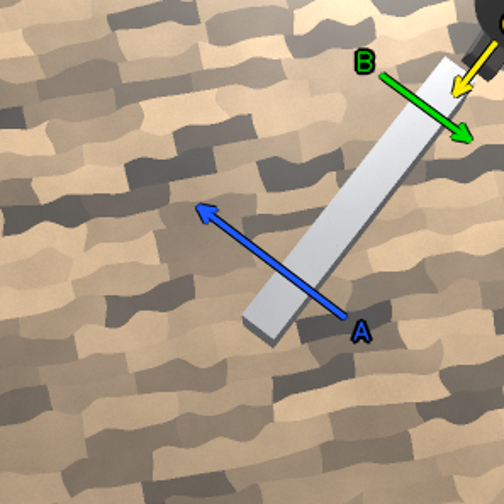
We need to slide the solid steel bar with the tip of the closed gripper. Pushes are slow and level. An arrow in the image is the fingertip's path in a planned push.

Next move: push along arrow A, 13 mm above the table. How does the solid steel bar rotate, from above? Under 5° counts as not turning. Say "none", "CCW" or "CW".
CW
